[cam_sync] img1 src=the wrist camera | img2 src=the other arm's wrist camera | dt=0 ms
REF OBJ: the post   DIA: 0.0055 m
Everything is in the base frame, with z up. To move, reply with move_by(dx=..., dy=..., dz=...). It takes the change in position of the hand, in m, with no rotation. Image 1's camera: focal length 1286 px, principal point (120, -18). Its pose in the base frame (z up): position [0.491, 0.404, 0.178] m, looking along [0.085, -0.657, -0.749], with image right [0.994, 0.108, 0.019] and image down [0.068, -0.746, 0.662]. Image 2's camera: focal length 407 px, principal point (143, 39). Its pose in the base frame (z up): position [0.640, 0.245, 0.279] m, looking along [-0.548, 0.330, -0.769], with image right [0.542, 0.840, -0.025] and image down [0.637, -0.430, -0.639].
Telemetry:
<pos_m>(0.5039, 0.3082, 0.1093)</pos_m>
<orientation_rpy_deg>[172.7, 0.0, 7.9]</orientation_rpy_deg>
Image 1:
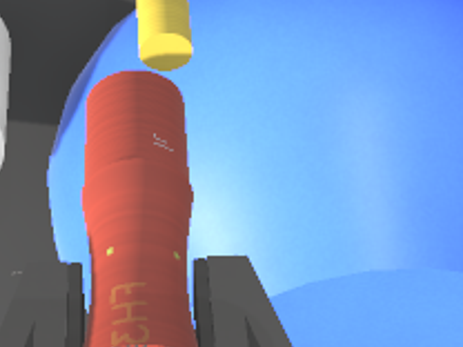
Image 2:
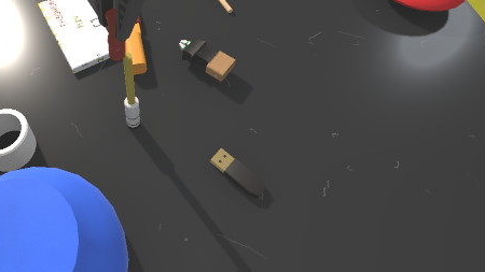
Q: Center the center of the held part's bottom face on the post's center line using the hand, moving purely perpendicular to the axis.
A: move_by(dx=0.0026, dy=0.0052, dz=0.0000)
